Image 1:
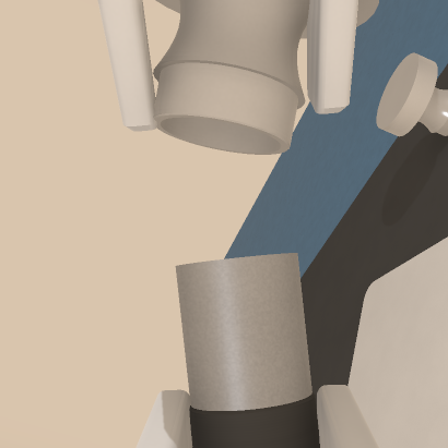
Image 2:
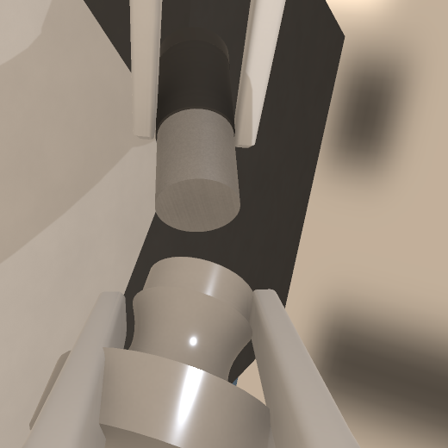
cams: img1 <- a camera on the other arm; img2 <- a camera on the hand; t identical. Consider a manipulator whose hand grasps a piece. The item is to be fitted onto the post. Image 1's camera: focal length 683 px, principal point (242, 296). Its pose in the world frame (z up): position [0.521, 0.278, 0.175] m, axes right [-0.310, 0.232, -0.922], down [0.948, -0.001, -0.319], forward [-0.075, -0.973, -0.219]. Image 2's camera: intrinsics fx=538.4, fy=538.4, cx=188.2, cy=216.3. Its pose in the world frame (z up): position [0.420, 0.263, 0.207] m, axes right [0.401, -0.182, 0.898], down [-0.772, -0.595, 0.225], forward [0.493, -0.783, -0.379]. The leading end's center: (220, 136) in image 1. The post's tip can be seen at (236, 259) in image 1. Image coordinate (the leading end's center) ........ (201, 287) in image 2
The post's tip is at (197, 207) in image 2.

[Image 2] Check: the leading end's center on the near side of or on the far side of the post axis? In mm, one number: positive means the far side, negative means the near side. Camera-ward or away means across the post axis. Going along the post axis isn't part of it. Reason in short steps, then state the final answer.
Image 2: leading end at (201, 287), post at (197, 207)
Image 1: leading end at (220, 136), post at (236, 259)
Let g be the gap along the axis, d the offset away from image 2's camera, and s the offset to the right in image 2
s ≈ 0.3 mm
In image 2 it looks 22.2 mm out along the axis: 0.78 g + 0.62 d = 22.2
In image 1 it looks 26.4 mm out along the axis: 1.0 g - 0.03 d = 26.4
Solving: g = 26.5 mm, d = 2.5 mm
Final answer: 2.5
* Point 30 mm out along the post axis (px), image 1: (221, 117)
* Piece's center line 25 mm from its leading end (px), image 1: (241, 20)
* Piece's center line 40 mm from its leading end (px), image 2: (157, 434)
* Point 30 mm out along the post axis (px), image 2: (200, 295)
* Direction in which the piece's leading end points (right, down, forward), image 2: [0.27, -0.77, 0.58]
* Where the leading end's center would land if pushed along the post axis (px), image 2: (198, 211)
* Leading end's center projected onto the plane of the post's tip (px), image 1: (234, 260)

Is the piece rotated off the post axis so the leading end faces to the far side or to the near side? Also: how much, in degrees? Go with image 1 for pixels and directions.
Near side, 1°

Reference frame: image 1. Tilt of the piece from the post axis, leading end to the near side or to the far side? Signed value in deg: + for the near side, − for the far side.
1
